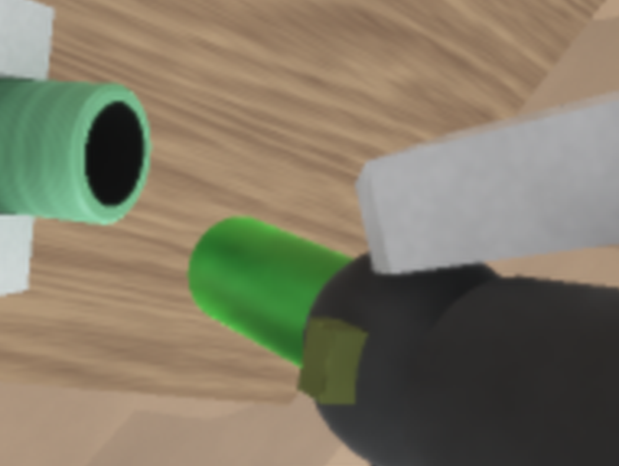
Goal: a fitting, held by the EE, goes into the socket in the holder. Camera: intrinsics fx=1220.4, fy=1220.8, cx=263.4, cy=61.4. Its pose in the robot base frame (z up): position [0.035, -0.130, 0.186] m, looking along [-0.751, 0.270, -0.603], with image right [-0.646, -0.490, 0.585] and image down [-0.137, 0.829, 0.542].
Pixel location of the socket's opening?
(115, 154)
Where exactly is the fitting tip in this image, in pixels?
(232, 267)
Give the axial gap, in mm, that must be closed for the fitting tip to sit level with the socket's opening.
11.2 mm
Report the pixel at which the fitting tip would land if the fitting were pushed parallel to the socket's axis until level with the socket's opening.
(99, 250)
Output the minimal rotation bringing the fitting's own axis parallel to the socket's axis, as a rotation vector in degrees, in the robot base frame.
[8, -26, -15]
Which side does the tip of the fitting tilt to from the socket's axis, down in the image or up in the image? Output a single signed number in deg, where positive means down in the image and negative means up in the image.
-9
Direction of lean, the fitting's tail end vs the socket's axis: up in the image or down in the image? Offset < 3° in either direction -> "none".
Down
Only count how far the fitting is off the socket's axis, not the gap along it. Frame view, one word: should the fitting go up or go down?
up
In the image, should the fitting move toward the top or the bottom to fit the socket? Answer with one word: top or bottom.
top
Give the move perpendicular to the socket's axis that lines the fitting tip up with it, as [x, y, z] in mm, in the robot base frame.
[-0.8, -5.9, -4.1]
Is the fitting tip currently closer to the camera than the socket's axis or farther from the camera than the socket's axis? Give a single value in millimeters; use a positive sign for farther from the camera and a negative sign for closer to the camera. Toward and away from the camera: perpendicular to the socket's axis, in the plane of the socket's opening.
-0.6
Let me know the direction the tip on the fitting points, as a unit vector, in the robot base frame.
[-0.29, 0.40, -0.87]
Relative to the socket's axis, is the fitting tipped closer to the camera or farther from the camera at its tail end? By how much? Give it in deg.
Closer, 30°
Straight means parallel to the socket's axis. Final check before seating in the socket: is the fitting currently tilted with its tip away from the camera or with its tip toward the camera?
It is tilted with its tip 30° away from the camera.
